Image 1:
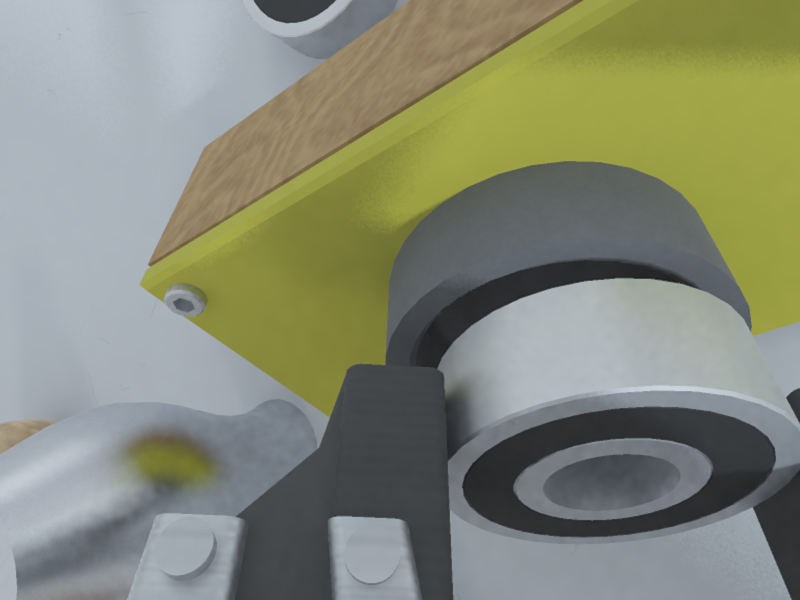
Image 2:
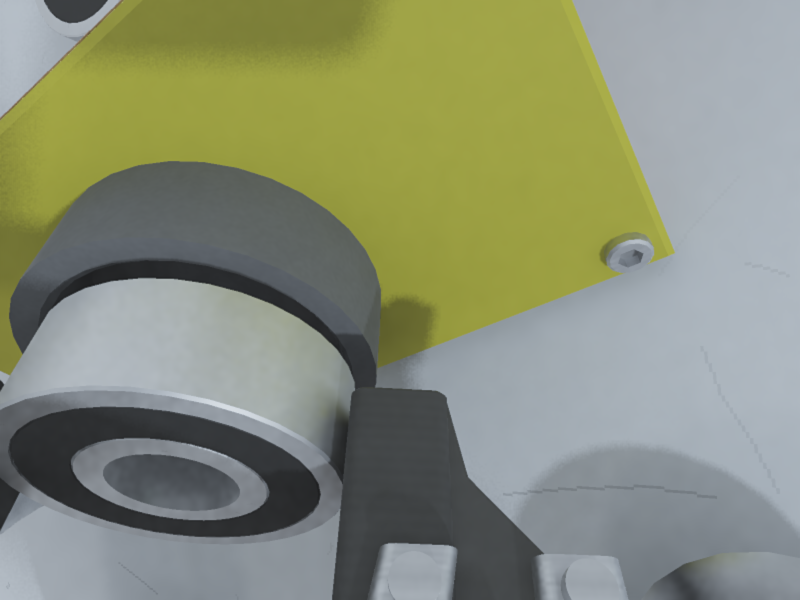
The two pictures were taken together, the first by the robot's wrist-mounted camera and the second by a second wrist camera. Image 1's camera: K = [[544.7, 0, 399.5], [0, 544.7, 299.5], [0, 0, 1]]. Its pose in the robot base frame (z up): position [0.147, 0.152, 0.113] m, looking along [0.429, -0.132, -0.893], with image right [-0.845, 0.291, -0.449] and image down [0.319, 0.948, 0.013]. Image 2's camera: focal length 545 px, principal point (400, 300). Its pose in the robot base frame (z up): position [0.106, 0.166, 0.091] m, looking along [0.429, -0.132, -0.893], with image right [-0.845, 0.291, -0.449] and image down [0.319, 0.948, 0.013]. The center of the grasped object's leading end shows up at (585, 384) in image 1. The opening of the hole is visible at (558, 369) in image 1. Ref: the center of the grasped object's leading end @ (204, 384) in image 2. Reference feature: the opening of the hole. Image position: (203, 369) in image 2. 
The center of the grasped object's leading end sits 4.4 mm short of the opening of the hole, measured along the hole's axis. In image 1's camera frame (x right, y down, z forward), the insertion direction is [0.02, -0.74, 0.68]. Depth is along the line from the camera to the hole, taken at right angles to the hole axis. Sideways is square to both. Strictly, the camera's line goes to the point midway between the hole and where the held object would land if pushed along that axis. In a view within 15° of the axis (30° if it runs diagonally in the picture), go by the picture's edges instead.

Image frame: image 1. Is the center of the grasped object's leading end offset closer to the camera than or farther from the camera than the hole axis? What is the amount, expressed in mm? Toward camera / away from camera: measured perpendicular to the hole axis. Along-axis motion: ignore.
1.9 mm closer

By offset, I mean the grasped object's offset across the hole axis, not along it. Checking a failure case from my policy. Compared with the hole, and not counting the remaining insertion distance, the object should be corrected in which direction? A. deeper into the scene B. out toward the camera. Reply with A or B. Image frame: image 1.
A

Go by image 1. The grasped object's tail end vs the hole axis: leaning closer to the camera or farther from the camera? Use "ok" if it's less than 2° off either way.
ok

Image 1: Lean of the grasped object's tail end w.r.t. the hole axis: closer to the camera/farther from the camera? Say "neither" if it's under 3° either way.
neither

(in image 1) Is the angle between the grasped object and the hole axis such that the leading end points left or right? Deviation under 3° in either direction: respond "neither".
neither
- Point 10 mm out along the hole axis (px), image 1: (572, 434)
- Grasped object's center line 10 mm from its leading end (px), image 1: (602, 456)
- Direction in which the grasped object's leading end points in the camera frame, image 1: [0.02, -0.74, 0.68]
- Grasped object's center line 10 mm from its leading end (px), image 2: (182, 456)
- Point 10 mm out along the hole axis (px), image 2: (182, 434)
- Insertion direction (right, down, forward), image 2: [0.02, -0.74, 0.68]
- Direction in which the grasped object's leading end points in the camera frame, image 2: [0.02, -0.74, 0.68]
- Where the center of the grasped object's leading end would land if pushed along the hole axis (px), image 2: (213, 357)
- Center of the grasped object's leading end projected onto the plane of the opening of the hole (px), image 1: (578, 357)

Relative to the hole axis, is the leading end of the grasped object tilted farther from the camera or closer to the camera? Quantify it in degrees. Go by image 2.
0.0°

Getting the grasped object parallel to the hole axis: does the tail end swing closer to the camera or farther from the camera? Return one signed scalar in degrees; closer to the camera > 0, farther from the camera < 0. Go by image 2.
0.0
